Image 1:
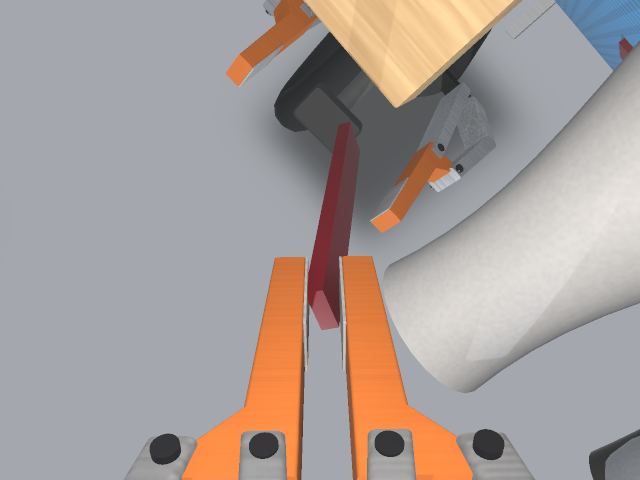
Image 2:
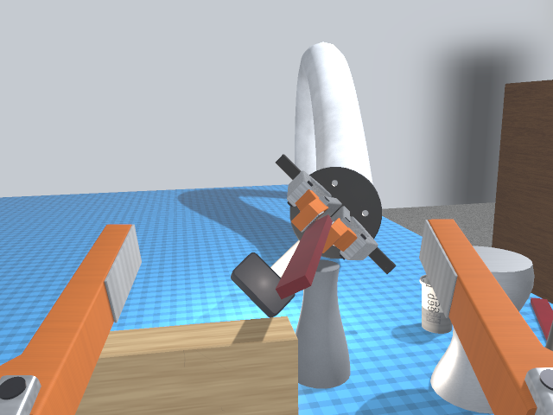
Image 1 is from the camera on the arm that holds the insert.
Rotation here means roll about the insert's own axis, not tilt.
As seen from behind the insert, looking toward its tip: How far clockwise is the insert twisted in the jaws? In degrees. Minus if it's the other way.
-18

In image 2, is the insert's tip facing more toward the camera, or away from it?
Toward

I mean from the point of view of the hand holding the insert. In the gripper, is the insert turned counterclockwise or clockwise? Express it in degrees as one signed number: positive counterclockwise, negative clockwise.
+18
